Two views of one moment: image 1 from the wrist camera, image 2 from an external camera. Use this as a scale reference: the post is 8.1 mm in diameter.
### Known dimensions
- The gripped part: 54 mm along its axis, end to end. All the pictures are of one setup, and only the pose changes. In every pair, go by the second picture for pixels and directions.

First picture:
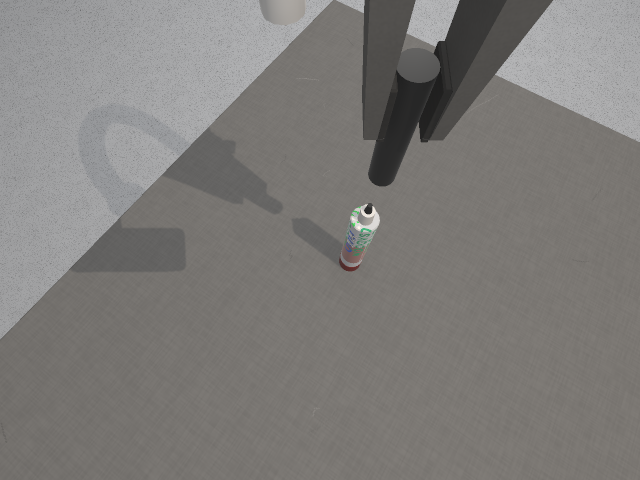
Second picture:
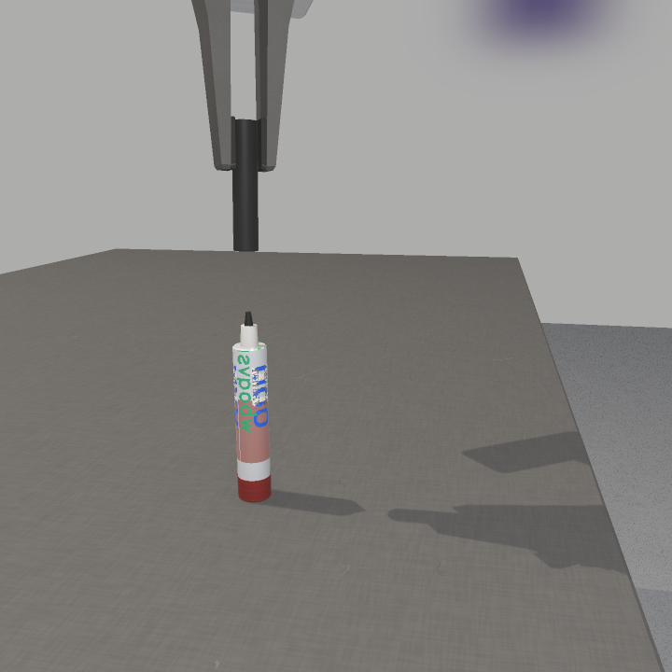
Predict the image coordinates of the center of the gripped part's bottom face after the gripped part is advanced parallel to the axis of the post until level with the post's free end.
[248, 311]

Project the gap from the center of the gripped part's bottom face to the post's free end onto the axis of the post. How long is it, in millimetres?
27.2 mm

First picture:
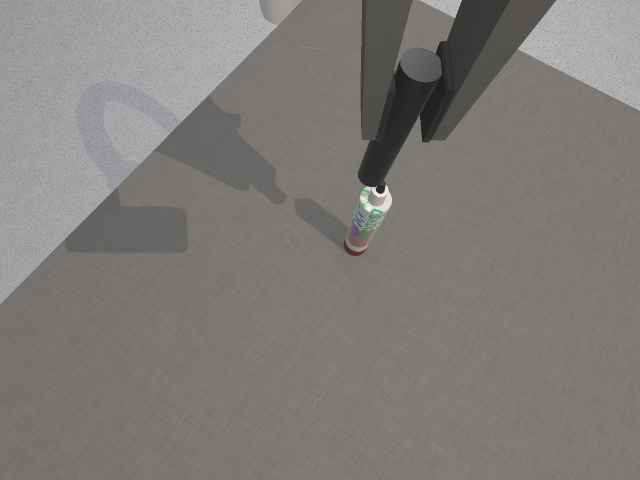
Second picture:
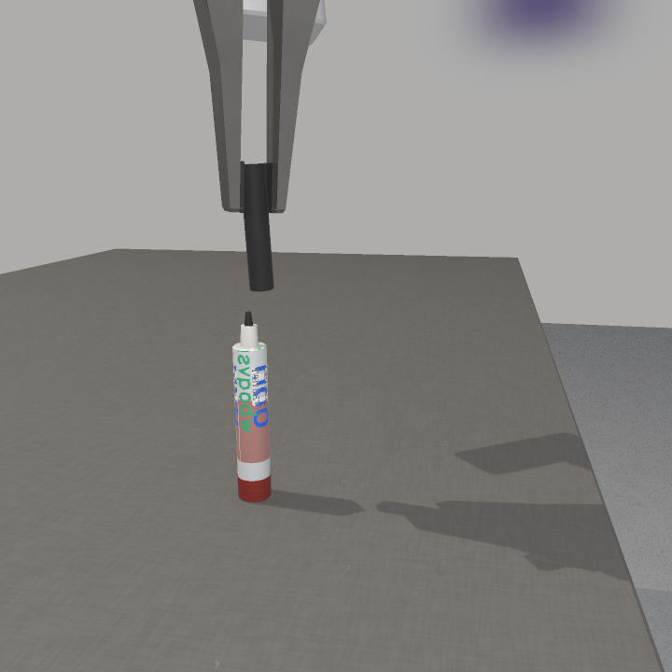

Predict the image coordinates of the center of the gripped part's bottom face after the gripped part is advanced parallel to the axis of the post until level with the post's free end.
[262, 310]

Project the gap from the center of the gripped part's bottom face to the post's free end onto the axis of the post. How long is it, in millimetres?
9.5 mm

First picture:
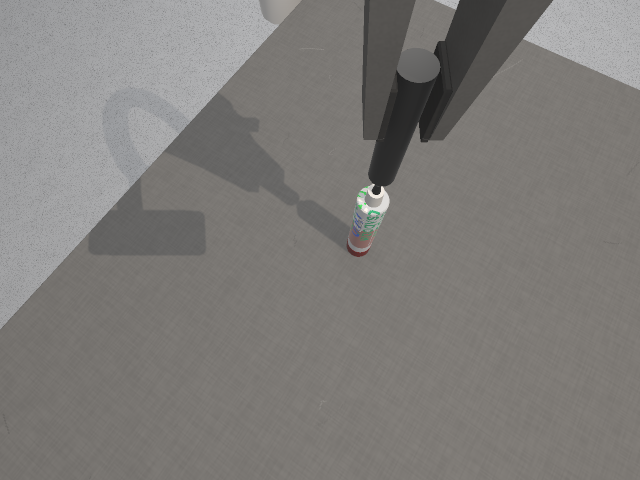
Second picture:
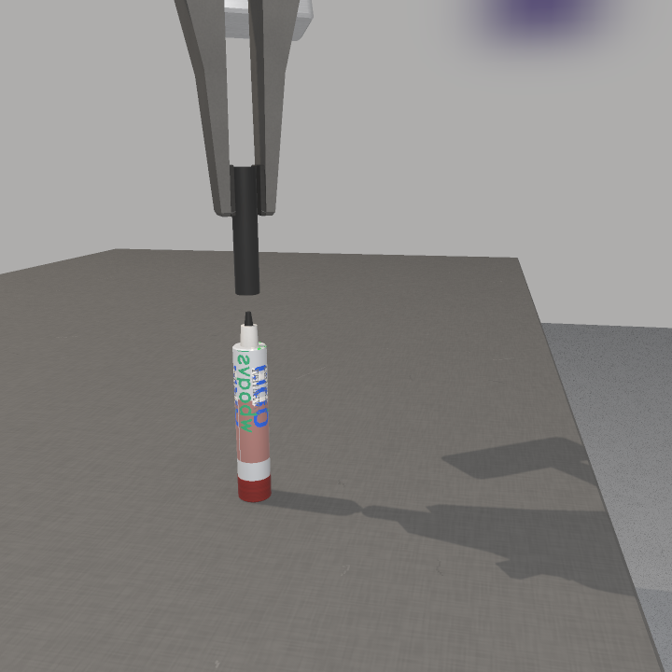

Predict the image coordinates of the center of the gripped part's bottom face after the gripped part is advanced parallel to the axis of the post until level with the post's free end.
[248, 311]

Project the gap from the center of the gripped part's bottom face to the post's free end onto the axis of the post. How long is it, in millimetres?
8.4 mm

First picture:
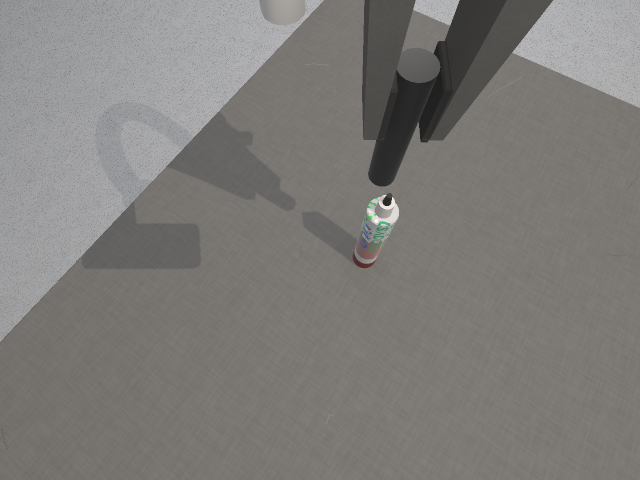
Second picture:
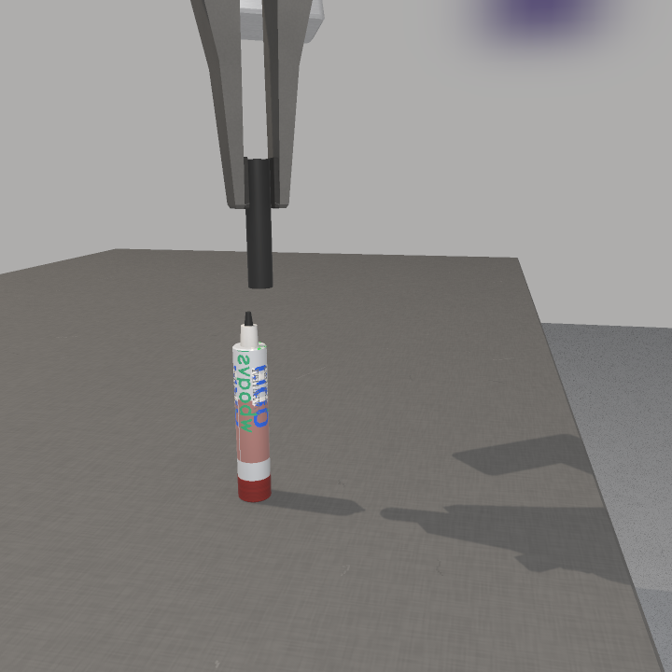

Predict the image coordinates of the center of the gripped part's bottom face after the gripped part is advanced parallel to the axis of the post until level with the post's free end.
[261, 312]

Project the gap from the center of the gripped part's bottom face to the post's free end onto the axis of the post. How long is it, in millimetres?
11.3 mm

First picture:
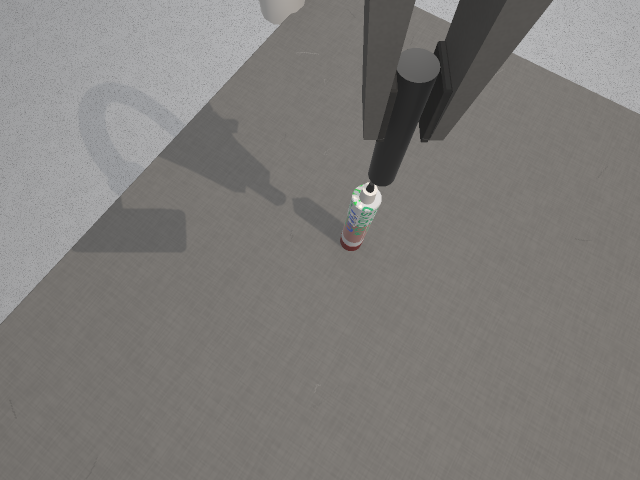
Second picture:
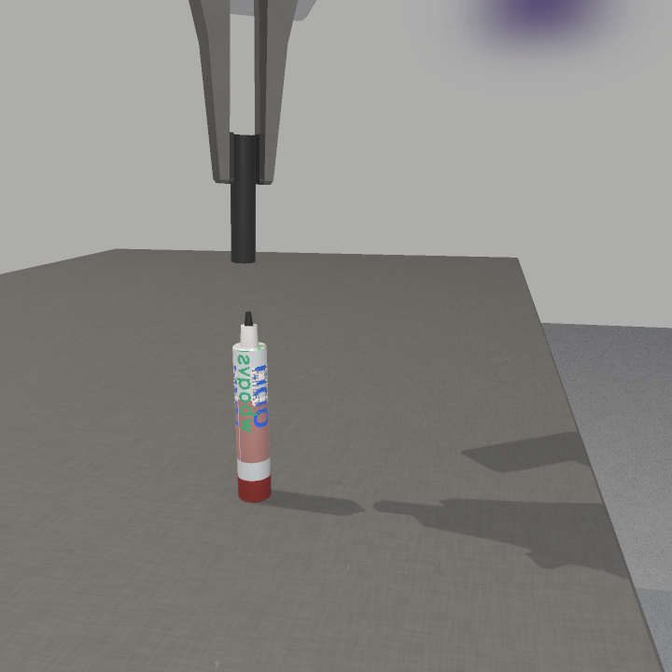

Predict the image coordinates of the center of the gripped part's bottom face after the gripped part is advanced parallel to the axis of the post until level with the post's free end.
[245, 308]

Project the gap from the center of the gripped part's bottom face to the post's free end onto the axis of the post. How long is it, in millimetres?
21.4 mm
